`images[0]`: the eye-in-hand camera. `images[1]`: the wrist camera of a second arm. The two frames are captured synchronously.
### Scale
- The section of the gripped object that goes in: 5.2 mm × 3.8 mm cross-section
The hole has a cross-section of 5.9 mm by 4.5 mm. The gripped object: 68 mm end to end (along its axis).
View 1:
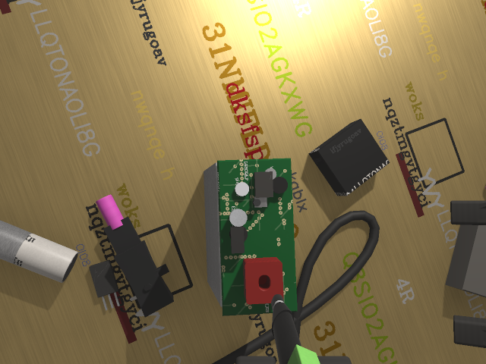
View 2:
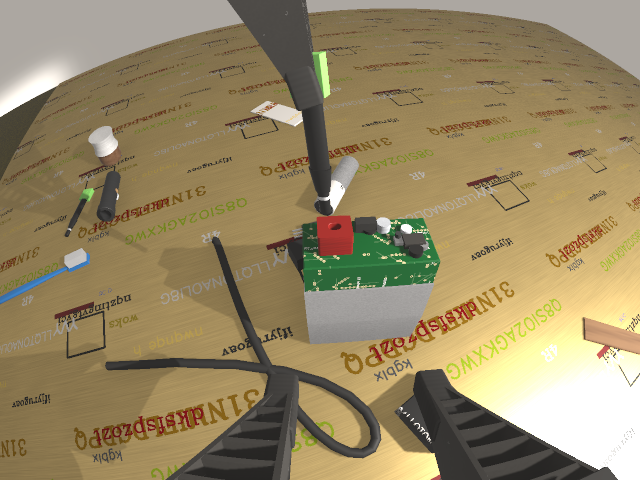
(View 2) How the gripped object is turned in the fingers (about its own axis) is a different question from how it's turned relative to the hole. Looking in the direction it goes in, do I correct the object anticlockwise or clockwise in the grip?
anticlockwise

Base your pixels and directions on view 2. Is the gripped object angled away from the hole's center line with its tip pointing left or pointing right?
right

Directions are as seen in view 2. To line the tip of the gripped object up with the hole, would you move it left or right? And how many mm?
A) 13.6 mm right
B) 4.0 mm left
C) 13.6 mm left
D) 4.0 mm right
D

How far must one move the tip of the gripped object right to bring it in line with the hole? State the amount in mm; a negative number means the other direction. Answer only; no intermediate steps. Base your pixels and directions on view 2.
4.0

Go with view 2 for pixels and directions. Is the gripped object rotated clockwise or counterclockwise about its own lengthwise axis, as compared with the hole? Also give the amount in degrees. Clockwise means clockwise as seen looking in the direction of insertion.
26° clockwise

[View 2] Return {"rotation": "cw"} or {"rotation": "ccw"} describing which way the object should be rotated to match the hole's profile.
{"rotation": "ccw"}

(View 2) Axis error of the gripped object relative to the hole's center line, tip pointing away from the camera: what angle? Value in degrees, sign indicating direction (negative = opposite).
-4

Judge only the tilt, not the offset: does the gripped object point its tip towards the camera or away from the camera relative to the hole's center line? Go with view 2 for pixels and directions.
towards

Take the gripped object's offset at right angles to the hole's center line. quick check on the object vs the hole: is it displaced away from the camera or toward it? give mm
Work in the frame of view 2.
toward the camera, 3.4 mm

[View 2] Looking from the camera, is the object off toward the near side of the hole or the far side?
Near side
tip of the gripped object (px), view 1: [277, 300]
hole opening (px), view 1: [264, 282]
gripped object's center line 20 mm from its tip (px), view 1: [282, 321]
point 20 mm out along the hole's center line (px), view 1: [271, 294]
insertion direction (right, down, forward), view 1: [-0.07, 0.04, 1.00]
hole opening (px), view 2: [334, 226]
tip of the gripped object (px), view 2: [325, 211]
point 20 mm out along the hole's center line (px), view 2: [334, 191]
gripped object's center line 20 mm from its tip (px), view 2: [320, 171]
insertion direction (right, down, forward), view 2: [0.03, 0.71, 0.70]
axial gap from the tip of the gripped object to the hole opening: 11.9 mm
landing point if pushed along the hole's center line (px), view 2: [326, 231]
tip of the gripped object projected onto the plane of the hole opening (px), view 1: [272, 293]
